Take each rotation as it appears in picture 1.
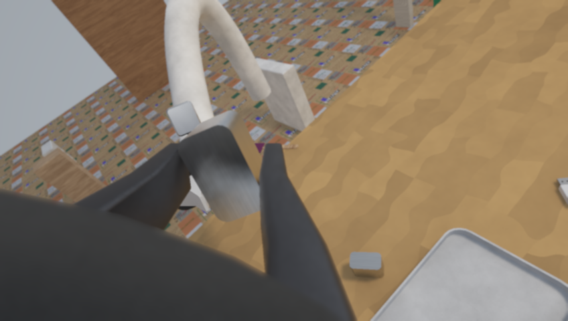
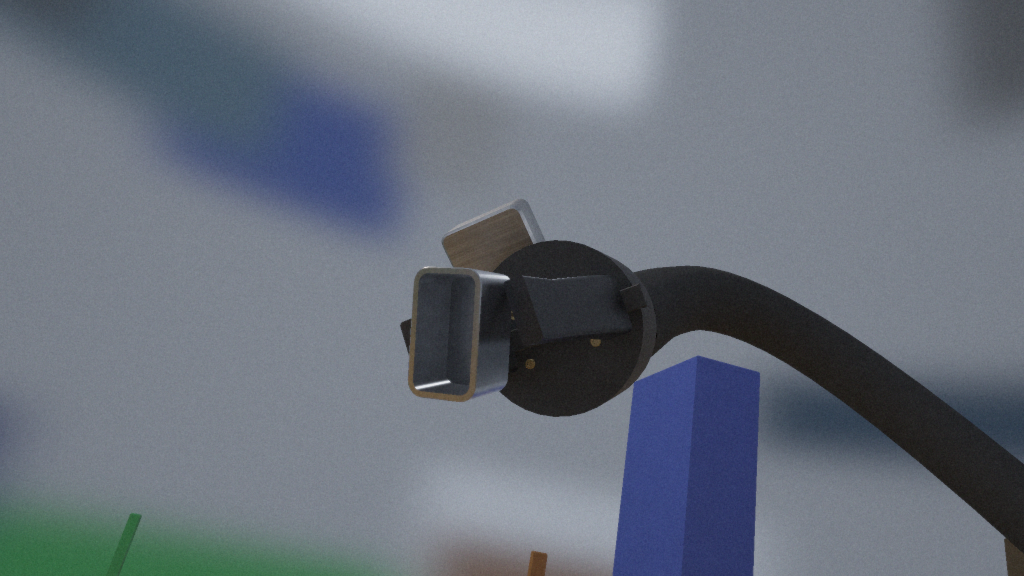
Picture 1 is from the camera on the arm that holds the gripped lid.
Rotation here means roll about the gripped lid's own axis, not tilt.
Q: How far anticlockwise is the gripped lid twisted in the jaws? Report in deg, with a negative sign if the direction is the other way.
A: +23
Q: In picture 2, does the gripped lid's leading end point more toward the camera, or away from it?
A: toward
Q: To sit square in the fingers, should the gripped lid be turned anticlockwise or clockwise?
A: clockwise
